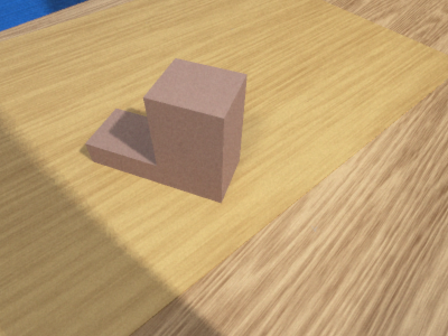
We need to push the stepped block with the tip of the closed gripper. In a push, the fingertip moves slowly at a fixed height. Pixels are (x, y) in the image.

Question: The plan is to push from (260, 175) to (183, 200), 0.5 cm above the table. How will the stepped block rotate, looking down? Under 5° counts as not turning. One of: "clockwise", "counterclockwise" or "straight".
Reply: clockwise
